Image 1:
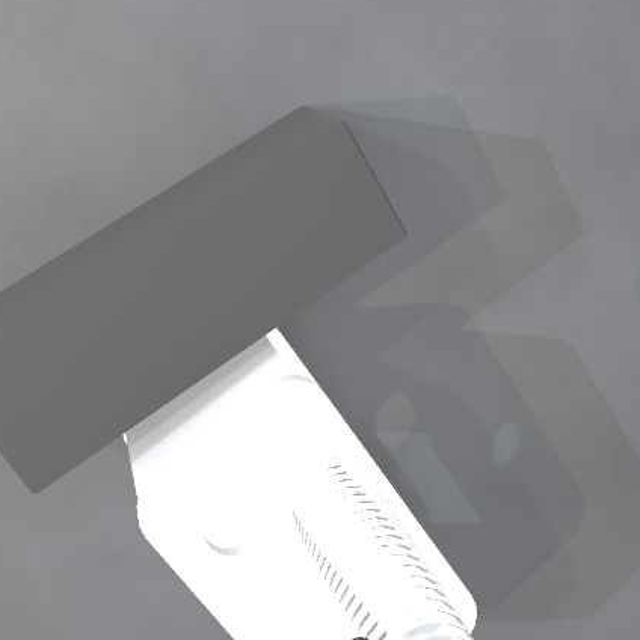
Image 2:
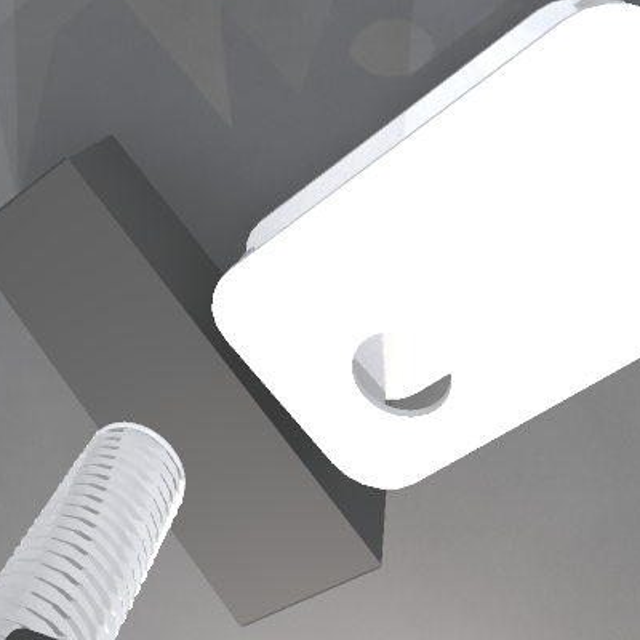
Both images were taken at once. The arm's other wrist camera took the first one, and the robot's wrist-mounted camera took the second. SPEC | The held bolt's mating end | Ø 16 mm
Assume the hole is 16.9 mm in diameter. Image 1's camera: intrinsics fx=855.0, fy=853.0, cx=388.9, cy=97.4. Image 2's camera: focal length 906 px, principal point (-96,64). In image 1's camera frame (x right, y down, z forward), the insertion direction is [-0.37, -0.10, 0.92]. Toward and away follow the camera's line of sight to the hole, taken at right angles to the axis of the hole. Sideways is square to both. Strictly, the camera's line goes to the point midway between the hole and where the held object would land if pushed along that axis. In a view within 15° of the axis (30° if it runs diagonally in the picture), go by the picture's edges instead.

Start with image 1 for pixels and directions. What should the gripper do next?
Swing the held bolt's rear end 3° right and 5° away from the camera, pivoting on its tip. Shift the held bolt 18.6 mm left and 30.7 mm away from the camera. Then slide it straight in.
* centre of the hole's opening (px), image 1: (238,522)
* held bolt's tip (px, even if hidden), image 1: (334,499)
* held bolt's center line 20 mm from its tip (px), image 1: (365,562)
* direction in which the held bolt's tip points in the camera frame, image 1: [-0.30, -0.04, 0.95]
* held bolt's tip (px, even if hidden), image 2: (137,466)
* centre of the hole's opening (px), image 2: (400,374)
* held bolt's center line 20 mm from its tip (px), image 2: (93,542)
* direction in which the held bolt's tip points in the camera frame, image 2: [0.53, -0.17, 0.83]
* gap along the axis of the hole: 54.8 mm
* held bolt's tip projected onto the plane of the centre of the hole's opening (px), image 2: (207,344)
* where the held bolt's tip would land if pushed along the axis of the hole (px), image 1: (261,375)

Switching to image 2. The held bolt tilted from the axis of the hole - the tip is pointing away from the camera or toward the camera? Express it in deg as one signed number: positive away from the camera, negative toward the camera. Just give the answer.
-5

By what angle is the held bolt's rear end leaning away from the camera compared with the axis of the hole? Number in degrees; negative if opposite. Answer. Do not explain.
5
